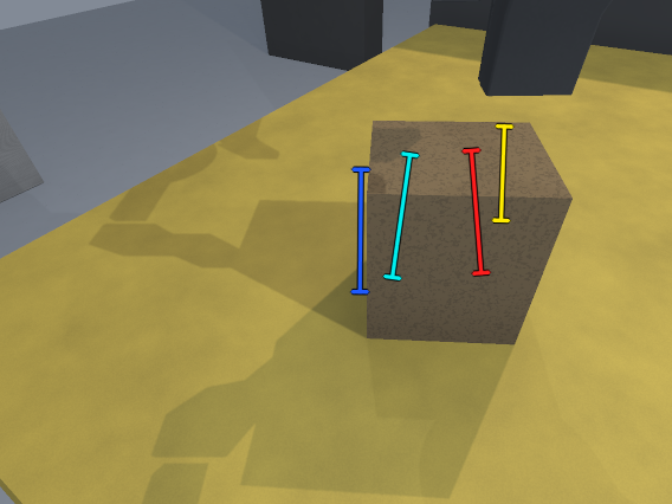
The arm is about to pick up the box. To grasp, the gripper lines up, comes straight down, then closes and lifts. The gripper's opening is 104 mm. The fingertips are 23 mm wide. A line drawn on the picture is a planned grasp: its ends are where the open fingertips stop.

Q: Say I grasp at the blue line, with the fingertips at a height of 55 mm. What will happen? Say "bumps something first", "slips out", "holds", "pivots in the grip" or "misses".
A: holds
